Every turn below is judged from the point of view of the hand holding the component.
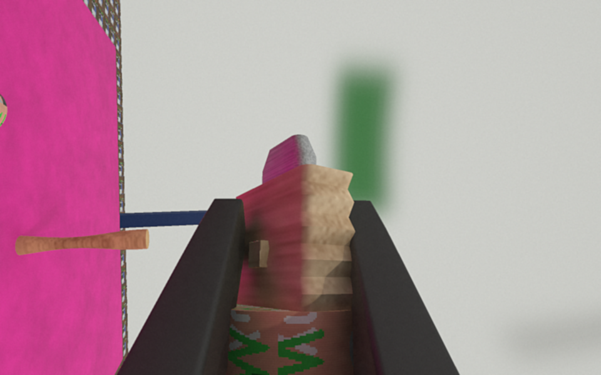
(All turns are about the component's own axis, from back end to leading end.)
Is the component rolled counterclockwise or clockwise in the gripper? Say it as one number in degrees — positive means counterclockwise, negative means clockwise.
-32
